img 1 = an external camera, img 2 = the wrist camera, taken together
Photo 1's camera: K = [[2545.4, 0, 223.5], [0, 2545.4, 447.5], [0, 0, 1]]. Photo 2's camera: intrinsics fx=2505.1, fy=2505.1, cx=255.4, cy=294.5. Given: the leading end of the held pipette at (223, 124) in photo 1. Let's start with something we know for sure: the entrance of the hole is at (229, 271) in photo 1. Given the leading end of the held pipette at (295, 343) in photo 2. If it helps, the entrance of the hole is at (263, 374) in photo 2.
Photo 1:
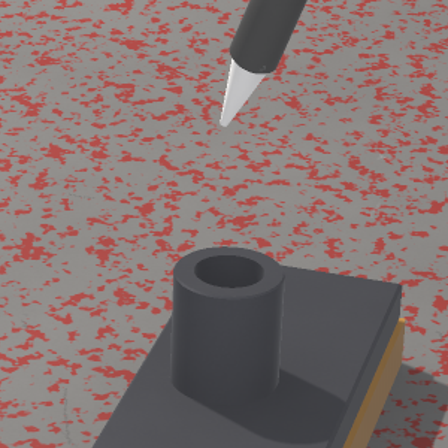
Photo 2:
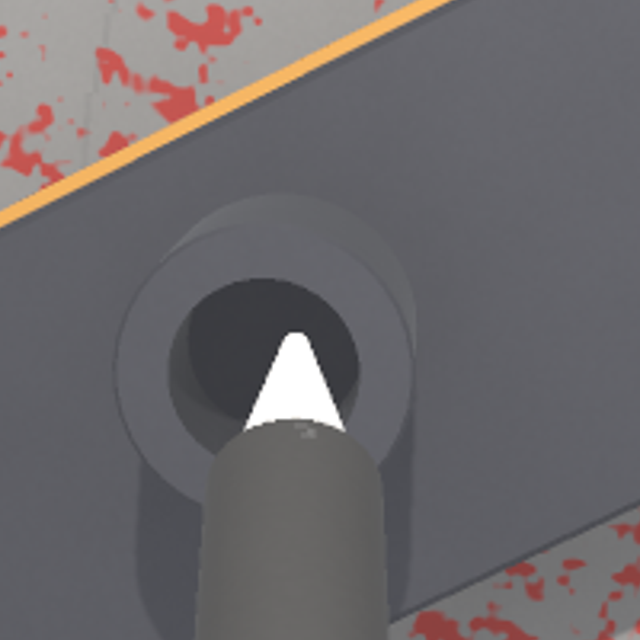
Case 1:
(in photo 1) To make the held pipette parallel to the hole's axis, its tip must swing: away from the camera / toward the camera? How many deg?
Toward, 12.2°
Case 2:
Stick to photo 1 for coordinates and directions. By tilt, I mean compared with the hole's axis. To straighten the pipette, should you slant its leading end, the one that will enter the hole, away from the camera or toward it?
toward
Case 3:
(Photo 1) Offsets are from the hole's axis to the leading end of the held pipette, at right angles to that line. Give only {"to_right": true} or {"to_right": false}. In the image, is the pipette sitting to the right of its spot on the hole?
{"to_right": false}
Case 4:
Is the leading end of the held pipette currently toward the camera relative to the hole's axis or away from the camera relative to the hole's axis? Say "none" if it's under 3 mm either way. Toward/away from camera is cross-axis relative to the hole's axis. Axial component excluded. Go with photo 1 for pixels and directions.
Away
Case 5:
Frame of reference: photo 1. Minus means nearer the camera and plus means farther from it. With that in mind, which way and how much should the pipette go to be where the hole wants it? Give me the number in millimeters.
-8.1 mm
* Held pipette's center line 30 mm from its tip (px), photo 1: (270, 17)
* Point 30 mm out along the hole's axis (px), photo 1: (235, 149)
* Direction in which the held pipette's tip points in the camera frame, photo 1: [-0.34, 0.68, 0.66]
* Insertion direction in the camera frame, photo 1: [-0.04, 0.85, 0.52]
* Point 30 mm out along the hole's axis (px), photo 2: (236, 440)
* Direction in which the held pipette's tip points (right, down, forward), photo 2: [0.02, -0.48, 0.88]
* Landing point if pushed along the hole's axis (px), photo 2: (316, 286)
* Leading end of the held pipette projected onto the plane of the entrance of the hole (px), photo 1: (217, 254)
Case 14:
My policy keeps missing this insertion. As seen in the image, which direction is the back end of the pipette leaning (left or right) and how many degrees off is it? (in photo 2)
Right, 2.4 degrees
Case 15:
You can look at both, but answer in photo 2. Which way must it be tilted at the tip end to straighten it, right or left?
right
